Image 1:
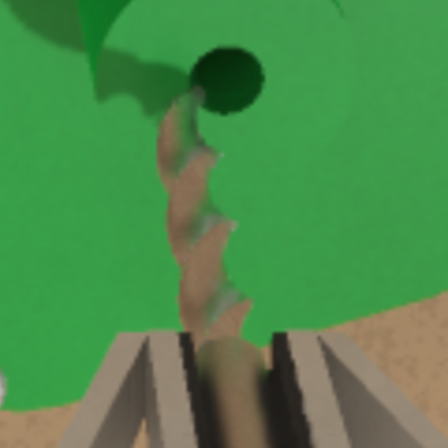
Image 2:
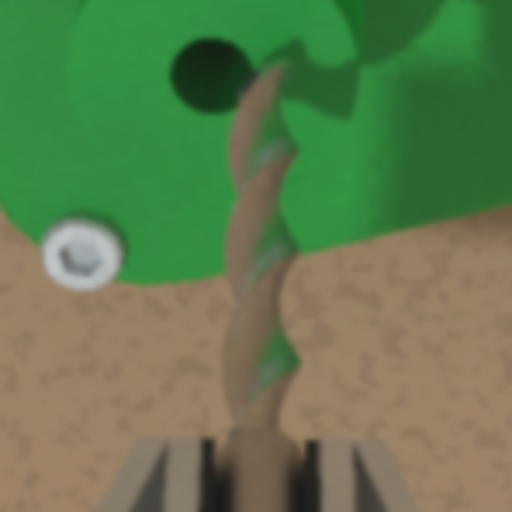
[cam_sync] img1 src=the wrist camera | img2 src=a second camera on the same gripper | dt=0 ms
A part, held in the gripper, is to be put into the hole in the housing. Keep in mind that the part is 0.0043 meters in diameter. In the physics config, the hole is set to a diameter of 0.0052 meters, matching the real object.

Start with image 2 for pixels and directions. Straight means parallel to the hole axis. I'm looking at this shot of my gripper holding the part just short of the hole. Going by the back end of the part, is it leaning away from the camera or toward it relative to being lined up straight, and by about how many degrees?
Away from the camera, 4°

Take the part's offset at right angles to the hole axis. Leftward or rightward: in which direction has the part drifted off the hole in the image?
Rightward

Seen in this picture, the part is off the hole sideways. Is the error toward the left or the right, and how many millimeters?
Toward the right, 3.3 mm

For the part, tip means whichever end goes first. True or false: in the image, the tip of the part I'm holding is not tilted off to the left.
False

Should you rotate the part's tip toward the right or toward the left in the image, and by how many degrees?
Toward the right, 3°

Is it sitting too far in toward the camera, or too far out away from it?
Too far in toward the camera
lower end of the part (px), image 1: x=180, y=109
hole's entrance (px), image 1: x=226, y=80
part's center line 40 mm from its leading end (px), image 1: x=231, y=392
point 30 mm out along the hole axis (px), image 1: x=294, y=303
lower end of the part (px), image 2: x=265, y=80
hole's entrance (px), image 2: x=212, y=76
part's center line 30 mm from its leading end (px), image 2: x=261, y=369
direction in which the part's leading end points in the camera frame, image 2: [0.01, -0.60, 0.80]
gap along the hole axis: 0.23 cm
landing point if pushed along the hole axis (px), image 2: x=267, y=63
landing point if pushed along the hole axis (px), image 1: x=176, y=94

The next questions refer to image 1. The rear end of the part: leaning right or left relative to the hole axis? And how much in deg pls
left, 2°

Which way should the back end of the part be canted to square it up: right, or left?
It should be canted right.
